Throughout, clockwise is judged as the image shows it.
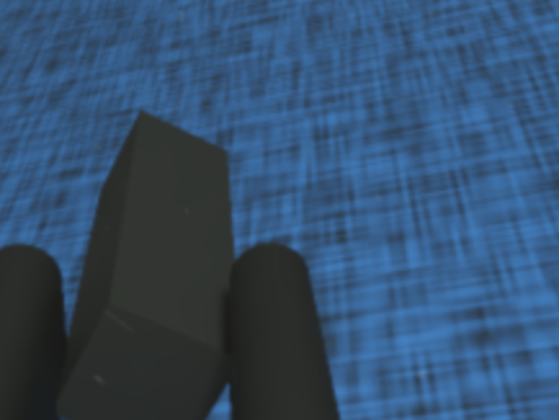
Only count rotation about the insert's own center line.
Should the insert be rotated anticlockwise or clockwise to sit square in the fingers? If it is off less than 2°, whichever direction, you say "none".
Anticlockwise
